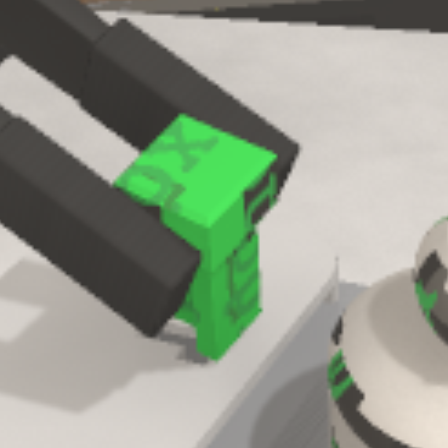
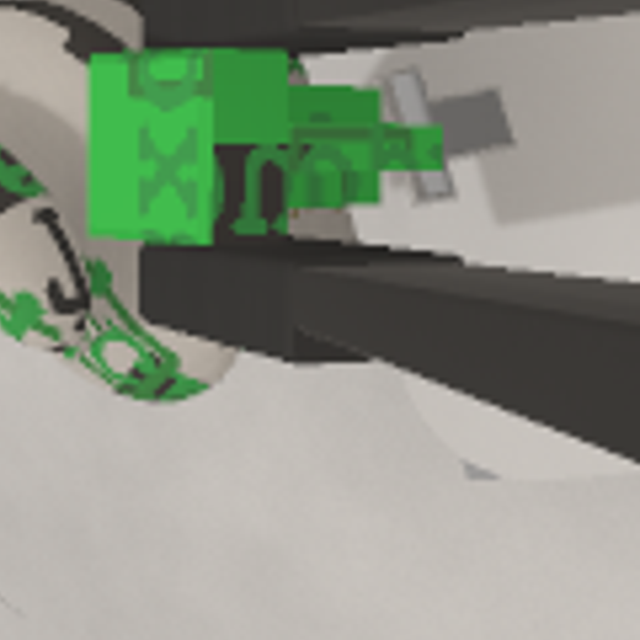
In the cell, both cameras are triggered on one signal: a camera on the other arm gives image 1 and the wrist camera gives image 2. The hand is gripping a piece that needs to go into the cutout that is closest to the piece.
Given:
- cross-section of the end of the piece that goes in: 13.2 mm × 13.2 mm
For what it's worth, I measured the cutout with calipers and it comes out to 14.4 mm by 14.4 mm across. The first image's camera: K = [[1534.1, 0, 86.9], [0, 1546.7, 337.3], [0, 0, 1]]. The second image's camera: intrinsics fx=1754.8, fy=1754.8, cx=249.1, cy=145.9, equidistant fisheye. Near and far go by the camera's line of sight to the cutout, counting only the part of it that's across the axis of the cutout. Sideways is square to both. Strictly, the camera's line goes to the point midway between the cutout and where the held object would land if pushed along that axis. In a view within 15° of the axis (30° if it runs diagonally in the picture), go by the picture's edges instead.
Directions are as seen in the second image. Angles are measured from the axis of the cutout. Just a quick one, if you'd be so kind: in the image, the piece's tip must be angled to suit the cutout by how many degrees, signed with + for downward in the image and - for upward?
-17°

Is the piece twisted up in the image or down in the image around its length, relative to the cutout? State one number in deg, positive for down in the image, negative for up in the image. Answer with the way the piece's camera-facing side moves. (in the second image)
+11

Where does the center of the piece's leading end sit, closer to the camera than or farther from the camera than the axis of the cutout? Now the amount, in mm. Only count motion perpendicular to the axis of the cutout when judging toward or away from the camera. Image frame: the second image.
4.7 mm farther

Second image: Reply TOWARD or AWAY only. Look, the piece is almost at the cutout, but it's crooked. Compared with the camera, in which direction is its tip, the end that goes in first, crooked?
TOWARD

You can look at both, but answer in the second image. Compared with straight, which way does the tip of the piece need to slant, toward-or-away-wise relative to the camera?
Away from the camera
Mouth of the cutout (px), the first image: x=184, y=333
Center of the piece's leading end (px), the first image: x=208, y=321
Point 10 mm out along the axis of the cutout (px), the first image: x=181, y=283
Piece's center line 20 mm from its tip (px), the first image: x=201, y=240
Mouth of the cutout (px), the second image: x=448, y=129
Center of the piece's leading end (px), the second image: x=397, y=146
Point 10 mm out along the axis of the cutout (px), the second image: x=401, y=152
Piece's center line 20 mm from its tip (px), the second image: x=267, y=146
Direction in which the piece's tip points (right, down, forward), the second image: [0.73, 0.00, 0.68]
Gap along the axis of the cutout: 3.6 mm
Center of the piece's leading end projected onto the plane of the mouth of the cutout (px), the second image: x=413, y=138
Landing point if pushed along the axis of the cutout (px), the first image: x=209, y=338

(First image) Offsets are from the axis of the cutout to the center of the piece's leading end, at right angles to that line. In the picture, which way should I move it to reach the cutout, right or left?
left

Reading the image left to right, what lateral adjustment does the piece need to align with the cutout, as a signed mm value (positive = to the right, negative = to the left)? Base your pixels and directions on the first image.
-4.3 mm
